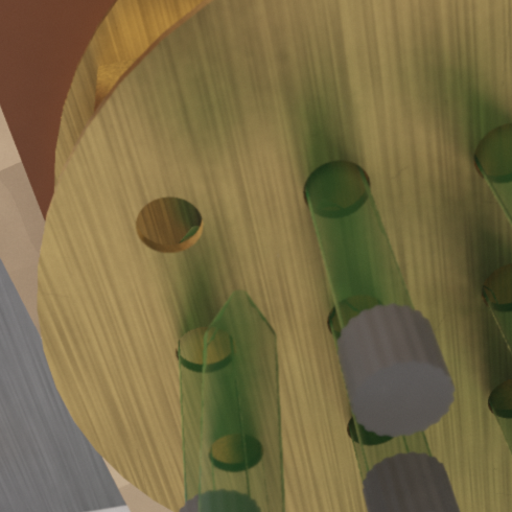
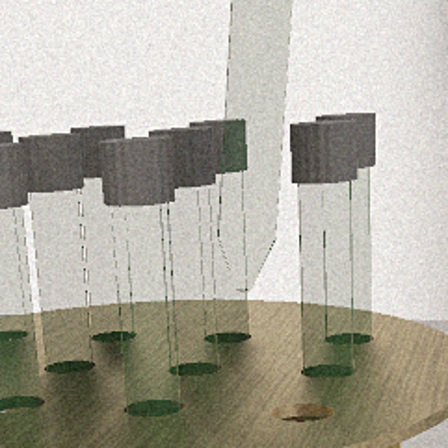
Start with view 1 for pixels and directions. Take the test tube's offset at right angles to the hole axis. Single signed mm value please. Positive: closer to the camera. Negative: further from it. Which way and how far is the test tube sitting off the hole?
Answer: 1.6
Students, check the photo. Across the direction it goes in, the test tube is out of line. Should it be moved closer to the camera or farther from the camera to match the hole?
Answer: Farther
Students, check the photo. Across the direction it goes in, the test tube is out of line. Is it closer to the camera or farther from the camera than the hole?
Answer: Closer
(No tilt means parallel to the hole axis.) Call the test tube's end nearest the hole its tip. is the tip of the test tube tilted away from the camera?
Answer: no
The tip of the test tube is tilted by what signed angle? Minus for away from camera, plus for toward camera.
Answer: +4.9°
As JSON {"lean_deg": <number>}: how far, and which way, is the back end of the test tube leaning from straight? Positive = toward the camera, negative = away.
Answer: {"lean_deg": -4.9}
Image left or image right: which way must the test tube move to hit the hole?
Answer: Image left
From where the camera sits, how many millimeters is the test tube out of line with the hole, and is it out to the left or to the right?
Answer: 11.5 mm, to the right
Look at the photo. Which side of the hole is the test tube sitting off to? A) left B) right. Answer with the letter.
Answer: B
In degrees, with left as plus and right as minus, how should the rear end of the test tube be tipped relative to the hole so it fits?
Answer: -4.5°
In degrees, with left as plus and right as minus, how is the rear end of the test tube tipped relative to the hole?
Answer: +4.5°
